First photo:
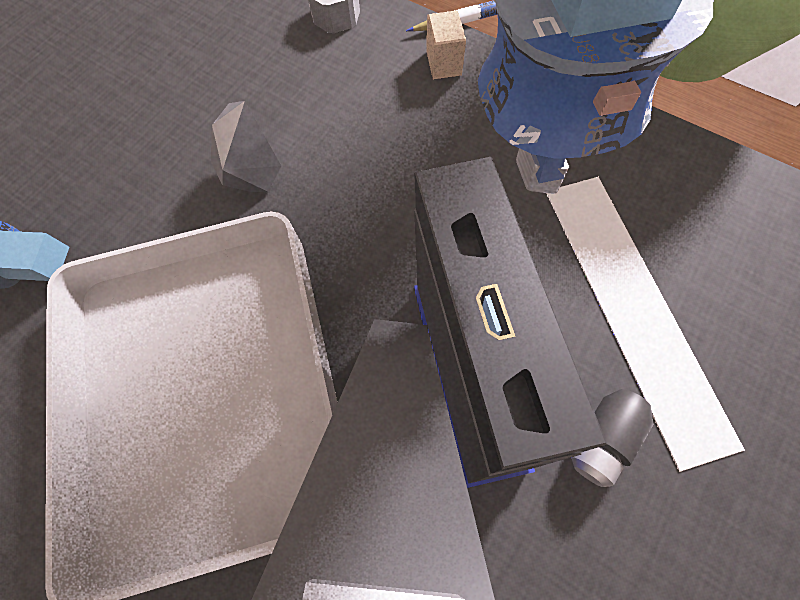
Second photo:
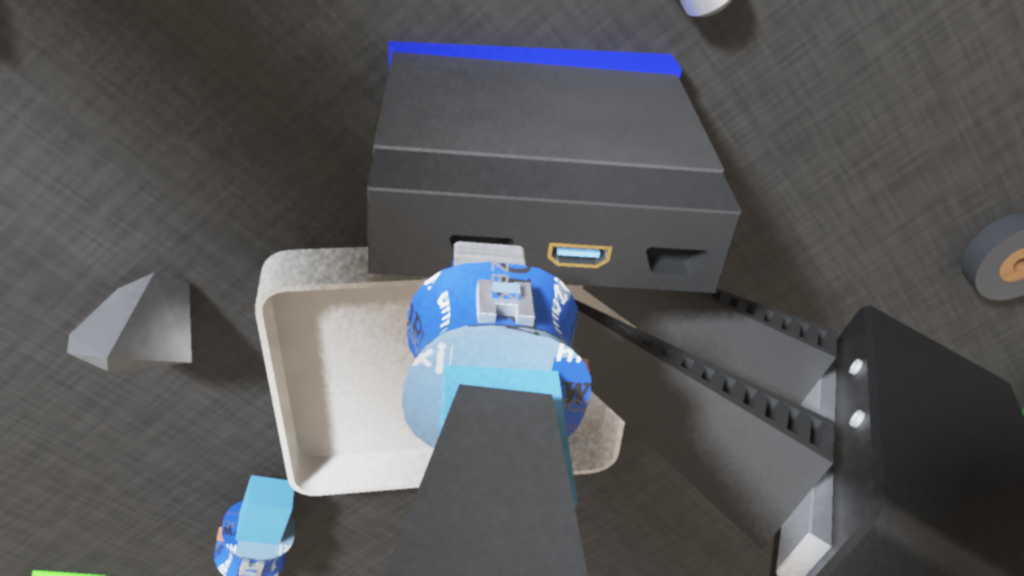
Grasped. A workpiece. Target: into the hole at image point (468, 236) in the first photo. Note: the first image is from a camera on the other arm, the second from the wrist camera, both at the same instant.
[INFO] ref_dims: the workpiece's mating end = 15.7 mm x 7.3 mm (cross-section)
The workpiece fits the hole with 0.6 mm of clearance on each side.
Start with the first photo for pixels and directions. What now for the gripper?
Move the workpiece 13.5 mm left and 7.2 mm to the near side. Then push it straight in.
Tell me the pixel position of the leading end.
[534, 172]
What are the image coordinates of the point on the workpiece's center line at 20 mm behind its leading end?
[555, 110]
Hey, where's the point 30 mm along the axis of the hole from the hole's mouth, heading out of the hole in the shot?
[479, 168]
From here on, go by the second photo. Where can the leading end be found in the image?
[487, 256]
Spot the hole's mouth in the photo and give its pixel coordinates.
[481, 249]
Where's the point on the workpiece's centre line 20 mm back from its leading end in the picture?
[491, 312]
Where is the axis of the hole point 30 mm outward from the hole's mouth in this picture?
[482, 324]
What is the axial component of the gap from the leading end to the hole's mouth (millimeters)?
24.2 mm
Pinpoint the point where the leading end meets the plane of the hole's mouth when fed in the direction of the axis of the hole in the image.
[486, 200]
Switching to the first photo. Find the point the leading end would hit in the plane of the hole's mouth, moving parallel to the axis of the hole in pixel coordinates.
[516, 226]
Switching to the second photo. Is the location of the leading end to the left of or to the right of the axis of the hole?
Right
